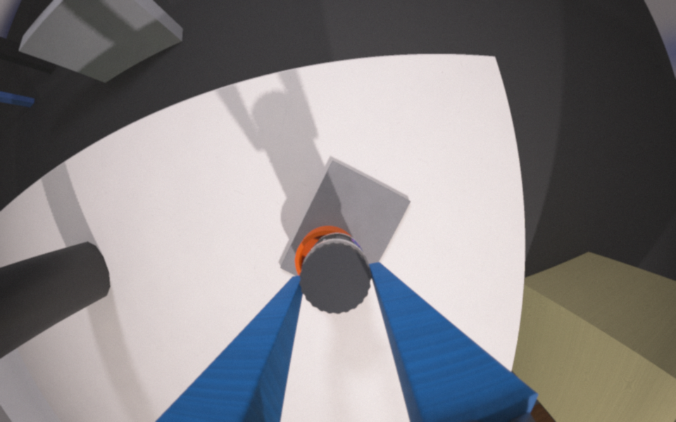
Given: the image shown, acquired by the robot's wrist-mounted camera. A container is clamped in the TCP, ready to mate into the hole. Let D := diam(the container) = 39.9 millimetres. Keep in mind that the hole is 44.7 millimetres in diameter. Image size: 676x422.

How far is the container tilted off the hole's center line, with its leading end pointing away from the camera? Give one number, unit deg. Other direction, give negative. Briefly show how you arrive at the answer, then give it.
Leading end at (337, 258)
50 mm back along its center line: (335, 274)
If it were straight, that would be at (336, 282)
The difference has a component of 7.5 px nearer to the camera
At about 1.62 px/mm, that's 7.5 / 1.62 = 4.6 mm
Its back end leans asin(4.6 / 50) = 5° that way, so its leading end points further from the camera
=> 5

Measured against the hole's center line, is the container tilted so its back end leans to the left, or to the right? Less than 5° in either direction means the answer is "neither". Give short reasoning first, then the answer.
Leading end at (337, 258)
50 mm back along its center line: (335, 274)
If it were straight, that would be at (336, 282)
The difference has a component of 1.5 px to the left
At about 1.75 px/mm, that's 1.5 / 1.75 = 0.9 mm
Its back end leans asin(0.9 / 50) = 1° that way, so its leading end points to the right
=> neither

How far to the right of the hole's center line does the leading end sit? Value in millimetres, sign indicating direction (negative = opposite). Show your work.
Leading end at (337, 258), hole at (327, 262)
Gap along the axis ≈ 4.5 mm
Pushed straight in, it lands at (337, 257)
Its miss has a component of 9.3 px to the right
Scale that way ≈ 1.28 px/mm
Offset = 9.3 / 1.28 = 7.3 mm
=> 7.3

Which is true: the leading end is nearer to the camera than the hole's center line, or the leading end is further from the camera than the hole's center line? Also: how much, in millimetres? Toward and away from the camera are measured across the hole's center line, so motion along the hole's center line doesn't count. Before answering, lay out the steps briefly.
Leading end at (337, 258), hole at (327, 262)
Gap along the axis ≈ 4.5 mm
Pushed straight in, it lands at (337, 257)
Its miss has a component of 6.6 px nearer to the camera
Scale that way ≈ 1.22 px/mm
Offset = 6.6 / 1.22 = 5.4 mm
=> 5.4 mm nearer
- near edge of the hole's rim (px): (329, 234)
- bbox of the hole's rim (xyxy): [299, 234, 355, 288]
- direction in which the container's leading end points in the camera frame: [0.01, -0.02, 1.00]
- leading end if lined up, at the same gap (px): (327, 264)
